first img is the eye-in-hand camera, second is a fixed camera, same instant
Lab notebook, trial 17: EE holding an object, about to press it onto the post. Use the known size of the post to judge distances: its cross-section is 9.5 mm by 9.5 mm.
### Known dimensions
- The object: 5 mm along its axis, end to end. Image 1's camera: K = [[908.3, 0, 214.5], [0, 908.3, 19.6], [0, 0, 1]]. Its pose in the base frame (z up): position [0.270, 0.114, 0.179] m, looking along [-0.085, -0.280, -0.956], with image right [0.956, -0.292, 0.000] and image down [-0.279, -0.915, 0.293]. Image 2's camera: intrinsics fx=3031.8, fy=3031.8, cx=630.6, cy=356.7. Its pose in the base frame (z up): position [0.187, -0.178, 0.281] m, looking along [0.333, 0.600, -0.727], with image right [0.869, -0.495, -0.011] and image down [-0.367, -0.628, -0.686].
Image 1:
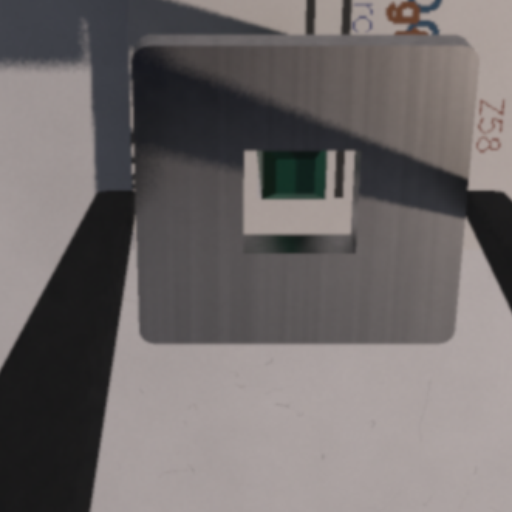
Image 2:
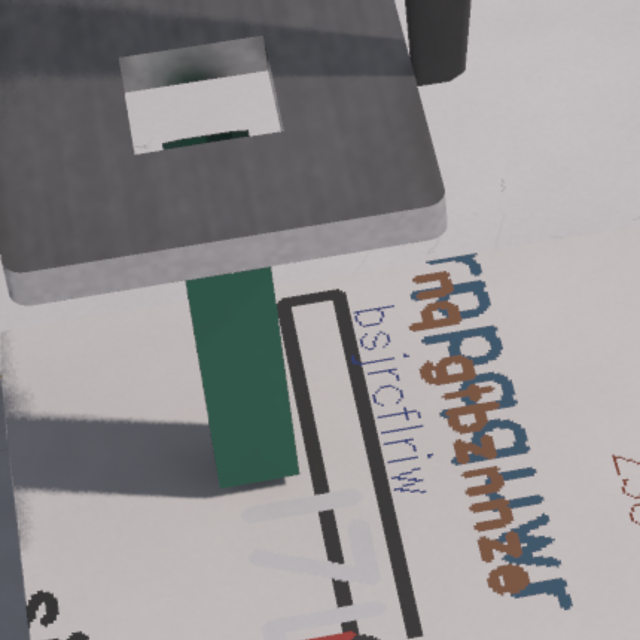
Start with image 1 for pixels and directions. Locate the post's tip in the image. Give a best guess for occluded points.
(295, 176)

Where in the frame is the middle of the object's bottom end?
(297, 185)

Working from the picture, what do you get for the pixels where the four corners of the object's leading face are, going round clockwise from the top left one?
(134, 33), (470, 33), (445, 322), (142, 322)

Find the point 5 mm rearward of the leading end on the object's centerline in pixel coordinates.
(301, 202)

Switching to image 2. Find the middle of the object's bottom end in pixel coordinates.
(205, 129)

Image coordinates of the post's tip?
(208, 152)

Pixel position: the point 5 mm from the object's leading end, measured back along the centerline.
(200, 93)

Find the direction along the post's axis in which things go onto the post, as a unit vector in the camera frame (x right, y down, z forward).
[0.01, 0.69, 0.73]

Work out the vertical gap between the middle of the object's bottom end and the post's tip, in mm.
3.2

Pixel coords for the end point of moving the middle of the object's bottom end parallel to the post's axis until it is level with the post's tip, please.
(208, 150)

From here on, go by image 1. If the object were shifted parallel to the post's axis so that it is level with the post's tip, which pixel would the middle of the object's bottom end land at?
(295, 175)
